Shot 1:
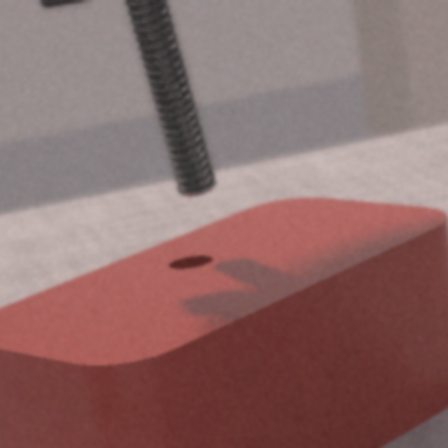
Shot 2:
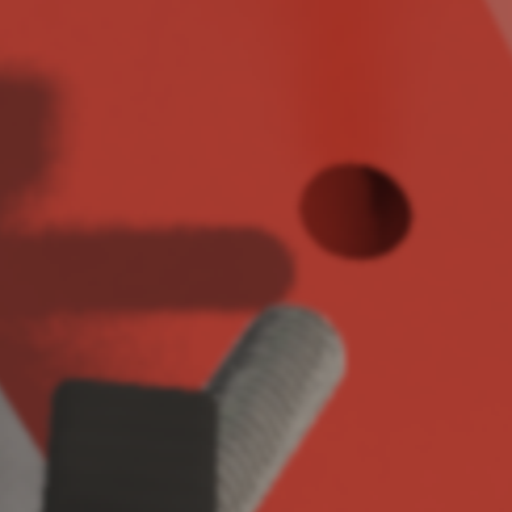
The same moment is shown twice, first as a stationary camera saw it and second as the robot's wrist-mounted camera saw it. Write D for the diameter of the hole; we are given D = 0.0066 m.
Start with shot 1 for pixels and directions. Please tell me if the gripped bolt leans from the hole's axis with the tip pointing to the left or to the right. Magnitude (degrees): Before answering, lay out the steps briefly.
Tip at [197, 188]
20 mm back along its center line: [161, 56]
If it were straight, that would be at [173, 46]
The difference has a component of 14.1 px to the left
At about 7.37 px/mm, that's 14.1 / 7.37 = 1.9 mm
Its back end leans asin(1.9 / 20) = 5° that way, so its tip points to the right
Final answer: right, 5 degrees
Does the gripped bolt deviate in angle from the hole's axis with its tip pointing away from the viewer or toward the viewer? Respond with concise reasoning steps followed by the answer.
If it were straight, the gripped bolt would be seen about 77° from end-on
It's seen about 66° from end-on
Its back end leans 77 - 66 = 11° toward the viewer, so its tip points away from the viewer
Final answer: away
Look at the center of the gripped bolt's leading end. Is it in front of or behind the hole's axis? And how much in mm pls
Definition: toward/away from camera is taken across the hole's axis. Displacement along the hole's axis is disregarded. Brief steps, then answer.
Shot 1: tip at [197, 188], hole at [190, 262]
Shot 2: tip at [295, 349], hole at [355, 212]
Let g be the gap along the axis, d the offset away from shot 1's camera, and s the offset to the right in shot 1
s ≈ 2.7 mm
In shot 1 it looks 10.2 mm out along the axis: 0.96 g + 0.27 d = 10.2
In shot 2 it looks -1.4 mm across the axis (right is positive): 1.0 d - 0.08 s = -1.4
Solving: g = 11.0 mm, d = -1.2 mm
Final answer: in front, 1.2 mm
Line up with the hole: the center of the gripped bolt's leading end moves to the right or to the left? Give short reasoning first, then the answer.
Tip at [197, 188], hole at [190, 262]
Gap along the axis ≈ 10.9 mm
Pushed straight in, it lands at [209, 261]
Its miss has a component of 18.9 px to the right
Scale that way ≈ 6.97 px/mm
Offset = 18.9 / 6.97 = 2.7 mm
Final answer: left
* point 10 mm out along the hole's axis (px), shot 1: [179, 195]
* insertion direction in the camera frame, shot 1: [0.12, 0.92, 0.37]
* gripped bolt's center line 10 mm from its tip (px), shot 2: [240, 429]
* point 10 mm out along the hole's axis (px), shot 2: [332, 308]
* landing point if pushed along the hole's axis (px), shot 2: [322, 243]
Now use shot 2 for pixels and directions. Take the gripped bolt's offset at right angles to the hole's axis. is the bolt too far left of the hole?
yes
